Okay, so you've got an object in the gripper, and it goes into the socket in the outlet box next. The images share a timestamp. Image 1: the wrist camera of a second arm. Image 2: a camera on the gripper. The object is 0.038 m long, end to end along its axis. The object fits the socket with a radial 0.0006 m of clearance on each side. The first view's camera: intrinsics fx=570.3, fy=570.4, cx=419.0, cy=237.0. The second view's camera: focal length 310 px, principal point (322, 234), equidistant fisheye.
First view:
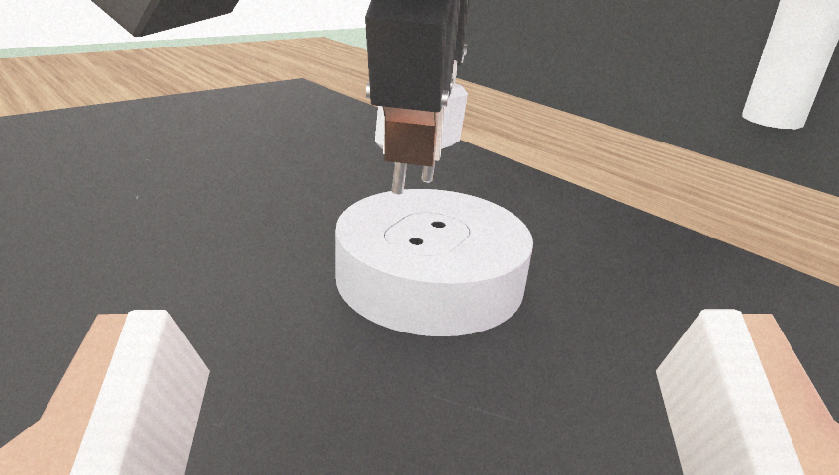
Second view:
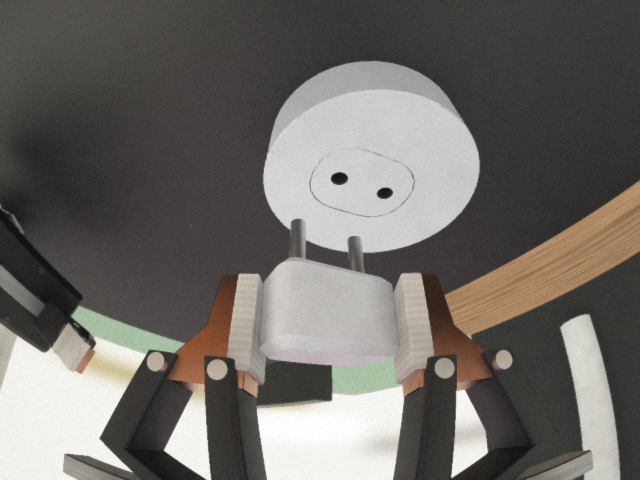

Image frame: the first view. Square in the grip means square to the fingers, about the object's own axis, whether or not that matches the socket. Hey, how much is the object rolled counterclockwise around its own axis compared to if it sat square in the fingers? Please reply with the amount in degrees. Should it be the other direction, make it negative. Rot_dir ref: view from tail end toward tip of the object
-29
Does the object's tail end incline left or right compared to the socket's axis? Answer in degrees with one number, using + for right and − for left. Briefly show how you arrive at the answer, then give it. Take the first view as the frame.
Tip at (412, 186)
10 mm back along its center line: (415, 161)
If it were straight, that would be at (414, 161)
The difference has a component of 1.6 px right
At about 2.71 px/mm, that's 1.6 / 2.71 = 0.6 mm
Its tail end leans asin(0.6 / 10) = 3° that way, so its tip points left
Final answer: 3
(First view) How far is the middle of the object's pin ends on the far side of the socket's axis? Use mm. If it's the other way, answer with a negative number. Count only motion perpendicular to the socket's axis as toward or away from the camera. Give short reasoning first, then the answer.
The first view: tip at (412, 186), socket at (427, 232)
The second view: tip at (327, 230), socket at (362, 186)
Let g be the gap along the axis, d the offset away from the first view's camera, and s the offset to the right in the first view
s ≈ -7.5 mm
In the first view it looks 16.8 mm out along the axis: 0.88 g + 0.47 d + 0.01 s = 16.8
In the second view it looks -12.0 mm across the axis (right is positive): 1.0 d - 0.07 s = -12.0
Solving: g = 25.9 mm, d = -12.5 mm
Final answer: -12.5
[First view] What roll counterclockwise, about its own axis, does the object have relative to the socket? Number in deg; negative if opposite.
-6
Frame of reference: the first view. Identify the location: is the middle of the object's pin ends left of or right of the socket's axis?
Left
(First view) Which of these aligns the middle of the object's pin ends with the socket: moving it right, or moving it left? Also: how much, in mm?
Right, 7.5 mm
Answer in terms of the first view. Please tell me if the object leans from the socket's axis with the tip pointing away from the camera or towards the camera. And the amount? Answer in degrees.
Towards, 1°
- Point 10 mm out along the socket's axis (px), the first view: (429, 211)
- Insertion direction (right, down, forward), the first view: [-0.07, 0.88, 0.48]
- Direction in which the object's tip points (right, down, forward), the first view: [-0.13, 0.88, 0.46]
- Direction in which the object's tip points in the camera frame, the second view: [-0.02, -0.83, 0.56]
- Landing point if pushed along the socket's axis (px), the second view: (326, 173)
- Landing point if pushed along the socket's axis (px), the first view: (408, 245)
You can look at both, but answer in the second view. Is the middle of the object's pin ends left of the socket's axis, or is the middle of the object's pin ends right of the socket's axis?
Left
